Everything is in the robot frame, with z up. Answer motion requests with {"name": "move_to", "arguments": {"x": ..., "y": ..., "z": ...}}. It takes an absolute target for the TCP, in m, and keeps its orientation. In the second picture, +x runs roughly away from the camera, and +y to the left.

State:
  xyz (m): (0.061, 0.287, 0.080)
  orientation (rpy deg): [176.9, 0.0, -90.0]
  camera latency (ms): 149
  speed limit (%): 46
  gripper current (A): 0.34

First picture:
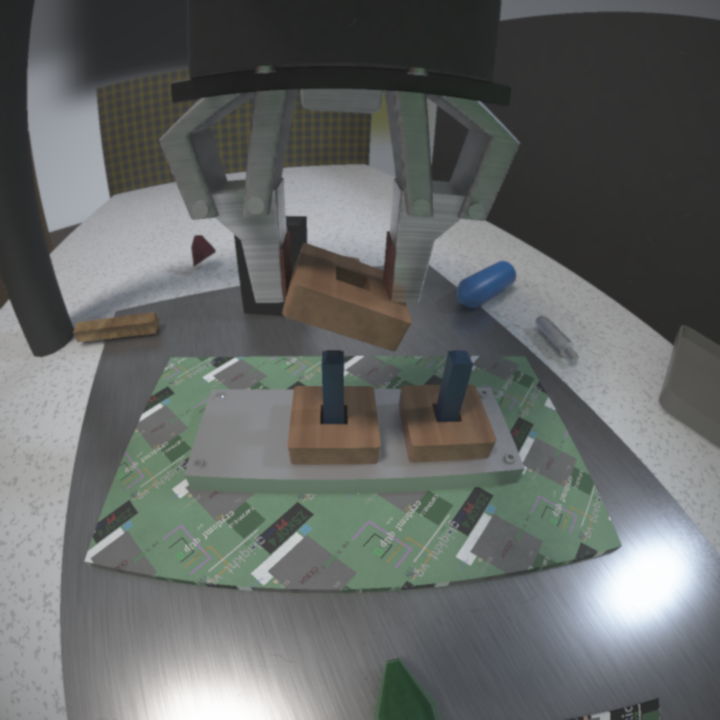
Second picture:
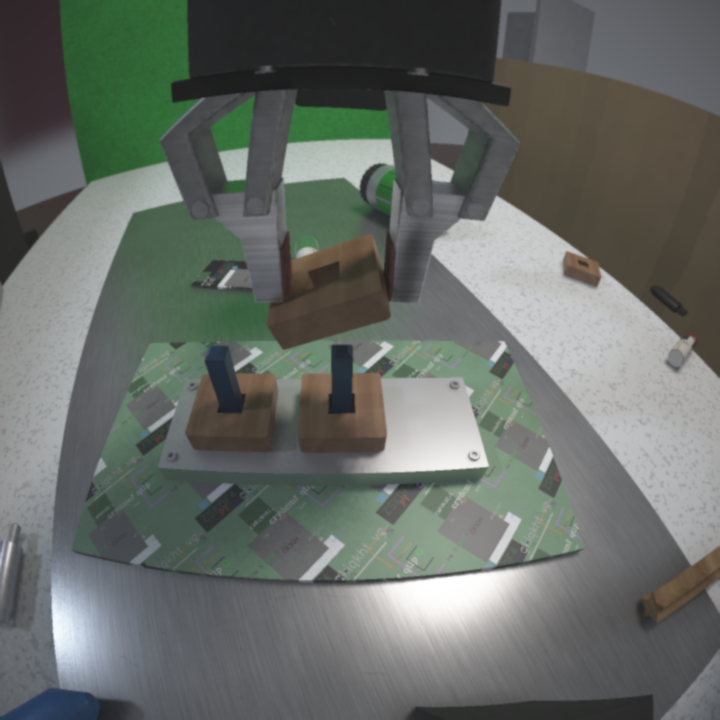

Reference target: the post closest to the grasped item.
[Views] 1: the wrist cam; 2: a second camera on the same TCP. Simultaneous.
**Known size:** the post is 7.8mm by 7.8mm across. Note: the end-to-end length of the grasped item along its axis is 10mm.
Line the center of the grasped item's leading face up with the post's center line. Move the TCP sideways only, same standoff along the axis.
{"name": "move_to", "arguments": {"x": 0.060, "y": 0.284, "z": 0.080}}
